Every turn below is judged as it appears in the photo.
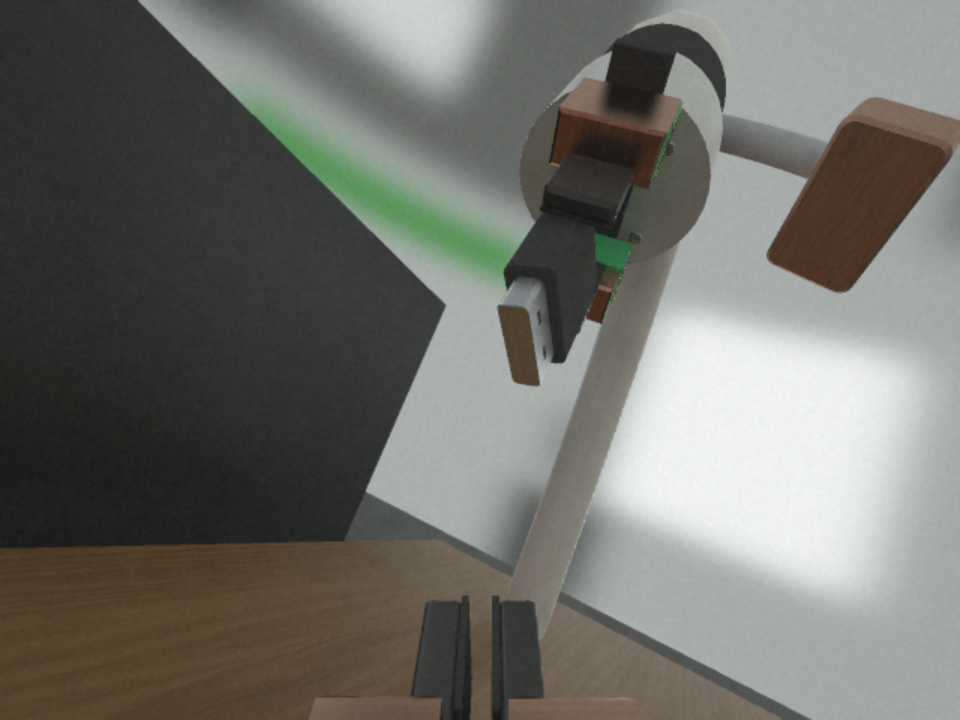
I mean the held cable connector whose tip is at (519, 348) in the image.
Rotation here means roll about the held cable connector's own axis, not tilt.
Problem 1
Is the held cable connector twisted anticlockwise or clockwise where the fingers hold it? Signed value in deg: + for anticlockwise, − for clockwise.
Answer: 16.7
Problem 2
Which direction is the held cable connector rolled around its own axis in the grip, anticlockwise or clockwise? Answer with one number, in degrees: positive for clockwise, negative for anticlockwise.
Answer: -16.7
